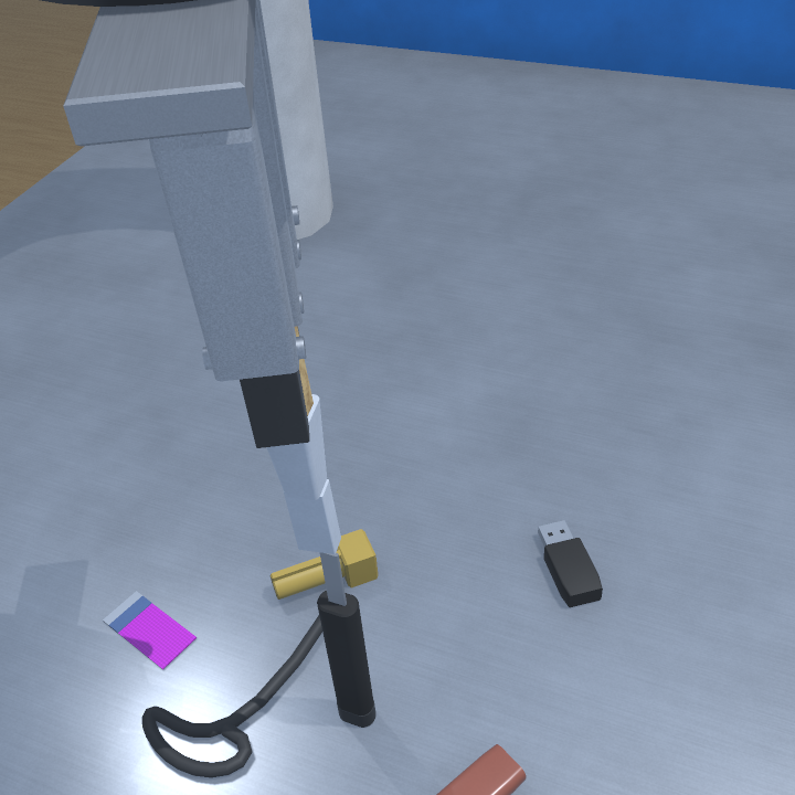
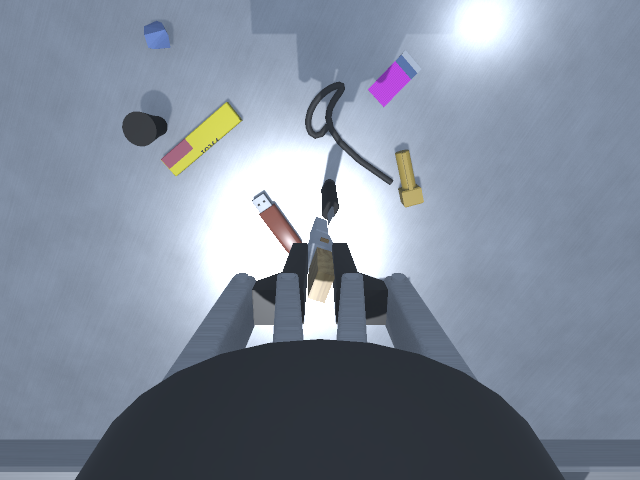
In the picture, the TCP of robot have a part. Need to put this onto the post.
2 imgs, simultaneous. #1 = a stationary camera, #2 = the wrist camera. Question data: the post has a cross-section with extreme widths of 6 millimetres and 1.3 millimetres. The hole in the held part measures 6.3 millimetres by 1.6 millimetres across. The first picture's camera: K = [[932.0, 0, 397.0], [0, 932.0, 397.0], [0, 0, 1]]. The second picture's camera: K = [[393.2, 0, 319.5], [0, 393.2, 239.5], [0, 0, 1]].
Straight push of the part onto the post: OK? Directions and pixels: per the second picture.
No. Roll the part 9° clockwise, as seen from its back end. Move the part 7.7 mm right and 1.6 mm away from the camera. Then push it straight on.
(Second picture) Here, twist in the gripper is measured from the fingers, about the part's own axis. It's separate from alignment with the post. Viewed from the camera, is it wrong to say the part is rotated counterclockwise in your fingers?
Yes
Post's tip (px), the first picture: (328, 552)
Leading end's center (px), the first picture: (320, 543)
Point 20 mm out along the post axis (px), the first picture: (321, 508)
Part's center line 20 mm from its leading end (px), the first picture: (308, 496)
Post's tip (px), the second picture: (331, 222)
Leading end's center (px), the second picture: (318, 227)
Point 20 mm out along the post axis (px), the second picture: (332, 233)
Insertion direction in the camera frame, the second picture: [0.00, -0.34, 0.94]
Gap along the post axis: 14.0 mm
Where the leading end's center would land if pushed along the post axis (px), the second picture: (318, 219)
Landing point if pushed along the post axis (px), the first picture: (325, 574)
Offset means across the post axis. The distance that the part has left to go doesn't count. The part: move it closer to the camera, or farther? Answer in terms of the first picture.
Farther
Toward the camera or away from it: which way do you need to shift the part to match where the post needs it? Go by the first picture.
Away
